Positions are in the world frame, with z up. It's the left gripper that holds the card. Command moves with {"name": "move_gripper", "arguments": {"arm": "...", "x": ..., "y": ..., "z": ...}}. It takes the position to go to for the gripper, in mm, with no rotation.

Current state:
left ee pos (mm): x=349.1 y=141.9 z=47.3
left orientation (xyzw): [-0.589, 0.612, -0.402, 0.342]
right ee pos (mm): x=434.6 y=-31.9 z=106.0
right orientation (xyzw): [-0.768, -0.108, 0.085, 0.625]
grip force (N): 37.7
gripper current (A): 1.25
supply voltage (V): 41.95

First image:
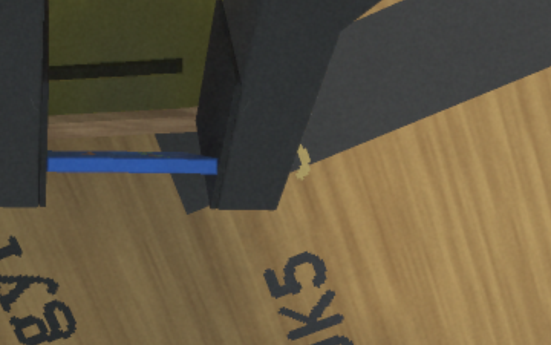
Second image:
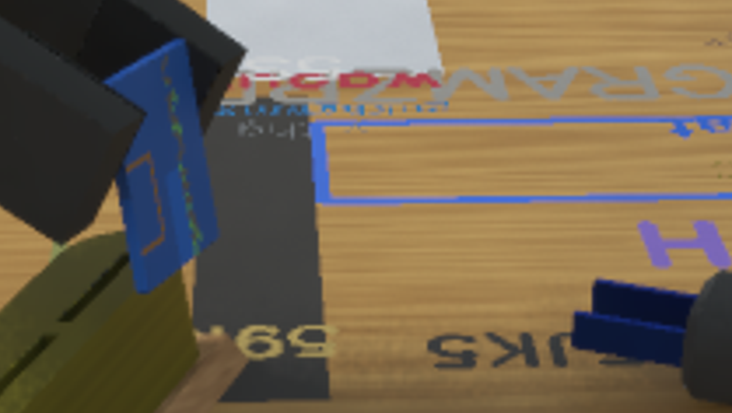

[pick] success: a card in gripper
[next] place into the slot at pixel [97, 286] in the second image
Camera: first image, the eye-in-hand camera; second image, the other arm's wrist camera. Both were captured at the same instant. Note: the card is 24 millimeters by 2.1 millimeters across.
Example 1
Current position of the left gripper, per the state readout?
x=349.1 y=141.9 z=47.3
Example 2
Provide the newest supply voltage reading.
41.95 V
